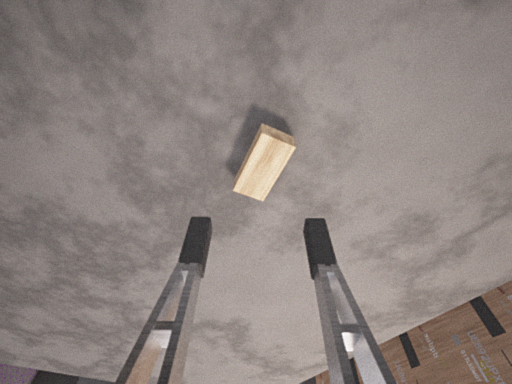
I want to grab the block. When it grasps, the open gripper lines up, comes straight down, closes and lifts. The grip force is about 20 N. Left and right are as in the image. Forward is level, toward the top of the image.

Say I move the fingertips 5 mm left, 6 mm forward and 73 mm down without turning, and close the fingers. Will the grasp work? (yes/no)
no

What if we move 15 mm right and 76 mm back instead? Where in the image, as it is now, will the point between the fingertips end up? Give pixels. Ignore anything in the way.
(281, 310)

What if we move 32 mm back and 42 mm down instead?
(258, 212)
